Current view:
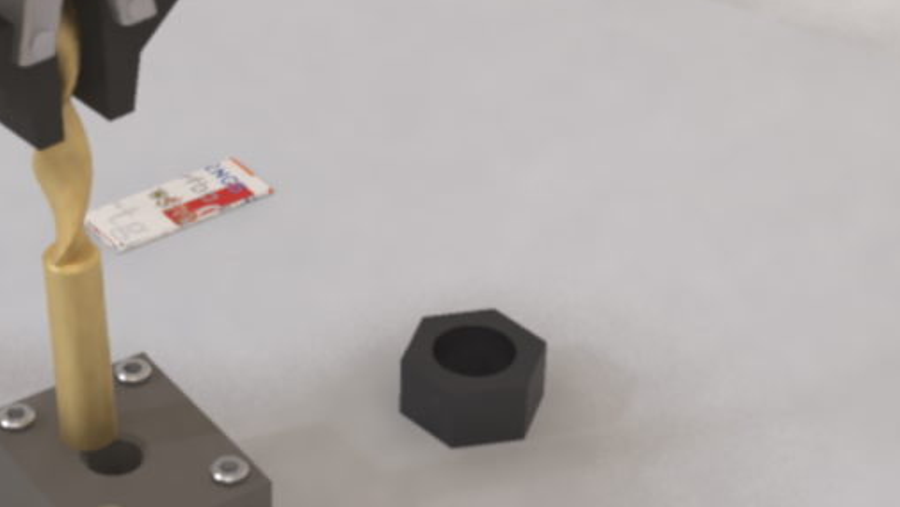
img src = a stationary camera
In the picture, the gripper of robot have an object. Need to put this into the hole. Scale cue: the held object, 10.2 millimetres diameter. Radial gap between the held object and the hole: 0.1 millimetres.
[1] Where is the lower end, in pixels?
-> (89, 436)

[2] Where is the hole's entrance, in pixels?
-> (114, 453)

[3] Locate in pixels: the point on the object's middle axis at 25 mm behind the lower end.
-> (78, 328)

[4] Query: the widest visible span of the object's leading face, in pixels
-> 45

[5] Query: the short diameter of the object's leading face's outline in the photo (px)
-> 29

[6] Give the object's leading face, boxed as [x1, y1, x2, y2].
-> [67, 421, 111, 451]

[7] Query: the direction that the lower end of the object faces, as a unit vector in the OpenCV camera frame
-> [0.04, 0.81, 0.58]

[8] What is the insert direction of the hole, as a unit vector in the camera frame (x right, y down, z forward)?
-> [0.01, 0.83, 0.56]

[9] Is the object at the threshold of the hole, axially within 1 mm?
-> Yes

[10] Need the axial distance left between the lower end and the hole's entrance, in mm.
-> 0.3

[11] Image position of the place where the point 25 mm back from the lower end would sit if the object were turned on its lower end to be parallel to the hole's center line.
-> (83, 326)

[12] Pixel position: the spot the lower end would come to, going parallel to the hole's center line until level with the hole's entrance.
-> (89, 437)

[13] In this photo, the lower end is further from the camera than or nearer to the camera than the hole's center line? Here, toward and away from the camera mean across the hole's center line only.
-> Further

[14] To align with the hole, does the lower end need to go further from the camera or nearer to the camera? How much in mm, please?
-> 4.8 mm nearer

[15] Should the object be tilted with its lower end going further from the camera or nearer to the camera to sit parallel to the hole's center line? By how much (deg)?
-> 1° nearer

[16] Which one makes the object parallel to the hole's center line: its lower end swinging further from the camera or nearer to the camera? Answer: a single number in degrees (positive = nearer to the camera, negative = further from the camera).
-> 1

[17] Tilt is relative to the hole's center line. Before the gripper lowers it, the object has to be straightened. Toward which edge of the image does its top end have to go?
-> Right

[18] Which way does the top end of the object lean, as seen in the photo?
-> Left

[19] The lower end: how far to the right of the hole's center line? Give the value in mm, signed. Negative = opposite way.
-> -4.3

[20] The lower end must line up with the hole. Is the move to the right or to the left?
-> Right
